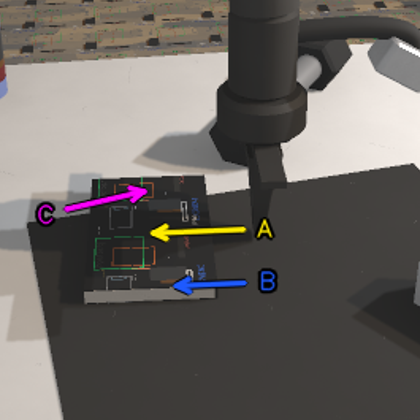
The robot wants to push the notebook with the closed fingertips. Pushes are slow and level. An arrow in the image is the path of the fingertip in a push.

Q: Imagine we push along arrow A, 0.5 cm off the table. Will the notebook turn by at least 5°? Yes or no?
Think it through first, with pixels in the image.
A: The push goes from [243, 229] to [153, 233].
In the image, it goes mostly left.
The center of mass is at [149, 234].
The push's line passes through the center of mass.
Pushing left, through the center of mass, slides it with almost no turn.
Answer: No
